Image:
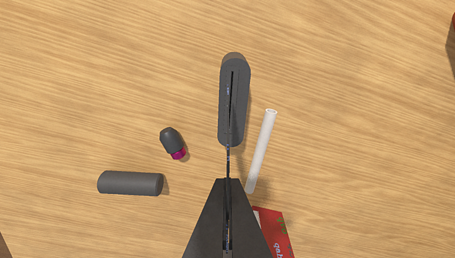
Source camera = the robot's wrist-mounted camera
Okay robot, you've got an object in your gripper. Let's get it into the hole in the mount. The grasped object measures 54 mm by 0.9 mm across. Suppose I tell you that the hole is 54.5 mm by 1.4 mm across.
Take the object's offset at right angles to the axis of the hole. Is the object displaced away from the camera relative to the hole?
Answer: Yes
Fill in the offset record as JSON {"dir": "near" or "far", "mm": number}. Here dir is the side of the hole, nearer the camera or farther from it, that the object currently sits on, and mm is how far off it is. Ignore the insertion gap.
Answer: {"dir": "far", "mm": 2}
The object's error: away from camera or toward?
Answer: Away from the camera.
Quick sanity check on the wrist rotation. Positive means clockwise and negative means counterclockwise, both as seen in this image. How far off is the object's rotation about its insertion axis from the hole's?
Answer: -2.8°
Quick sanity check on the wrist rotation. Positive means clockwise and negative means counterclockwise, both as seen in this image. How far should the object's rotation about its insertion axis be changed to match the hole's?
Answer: 2.8°
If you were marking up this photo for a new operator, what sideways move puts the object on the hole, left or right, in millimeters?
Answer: Right, 3 mm
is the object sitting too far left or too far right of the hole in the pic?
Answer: too far left
